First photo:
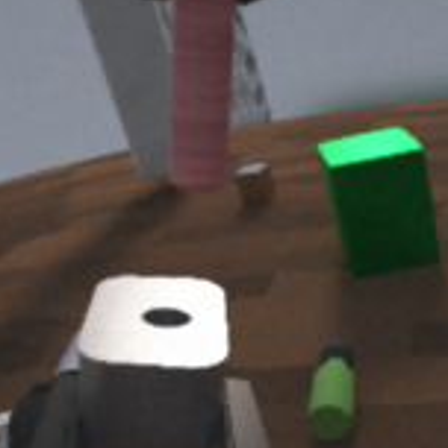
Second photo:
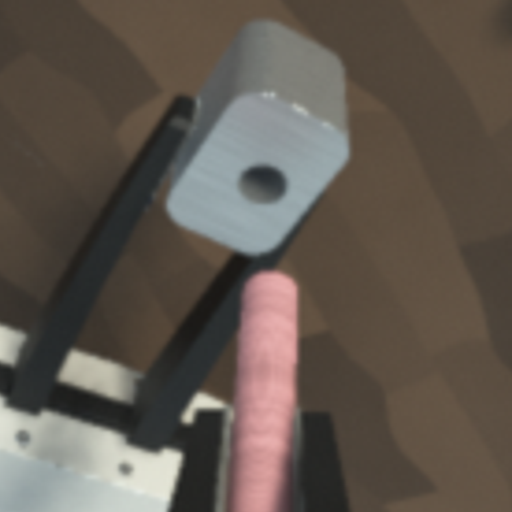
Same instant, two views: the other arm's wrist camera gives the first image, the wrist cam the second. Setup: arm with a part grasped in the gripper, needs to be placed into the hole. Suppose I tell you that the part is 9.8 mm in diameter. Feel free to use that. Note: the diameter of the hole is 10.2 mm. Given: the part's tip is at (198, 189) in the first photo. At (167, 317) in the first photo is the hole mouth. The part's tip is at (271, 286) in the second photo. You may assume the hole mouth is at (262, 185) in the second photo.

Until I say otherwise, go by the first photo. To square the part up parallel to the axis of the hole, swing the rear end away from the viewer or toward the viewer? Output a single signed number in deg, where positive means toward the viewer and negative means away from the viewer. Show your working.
If it were straight, the part would be seen about 75° from end-on
It's seen about 77° from end-on
Its rear end leans 77 - 75 = 2° away from the viewer, so its leading end points toward the viewer
=> 2

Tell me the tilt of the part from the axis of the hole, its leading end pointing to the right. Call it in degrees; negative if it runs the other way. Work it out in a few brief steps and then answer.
Leading end at (198, 189)
30 mm back along its center line: (203, 15)
If it were straight, that would be at (208, 16)
The difference has a component of 5.3 px to the left
At about 6.36 px/mm, that's 5.3 / 6.36 = 0.8 mm
Its rear end leans asin(0.8 / 30) = 2° that way, so its leading end points to the right
=> 2

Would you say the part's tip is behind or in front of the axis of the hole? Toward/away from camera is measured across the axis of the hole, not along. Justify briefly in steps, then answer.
The first photo: leading end at (198, 189), hole at (167, 317)
The second photo: leading end at (271, 286), hole at (262, 185)
Let g be the gap along the axis, d the offset away from the first photo's camera, and s the offset to the right in the first photo
s ≈ 4.2 mm
In the first photo it looks 22.3 mm out along the axis: 0.9 g + 0.43 d - 0.01 s = 22.3
In the second photo it looks 18.7 mm out along the axis: 0.59 g - 0.72 d + 0.37 s = 18.7
Solving: g = 26.0 mm, d = -2.5 mm
=> In front
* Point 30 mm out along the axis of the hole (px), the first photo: (174, 163)
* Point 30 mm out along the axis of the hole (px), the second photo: (257, 283)
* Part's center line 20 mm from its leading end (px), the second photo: (266, 364)
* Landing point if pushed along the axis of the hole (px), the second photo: (274, 202)
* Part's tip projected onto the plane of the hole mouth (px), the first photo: (189, 324)

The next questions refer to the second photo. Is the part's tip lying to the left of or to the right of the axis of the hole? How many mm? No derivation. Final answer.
2.5 mm right
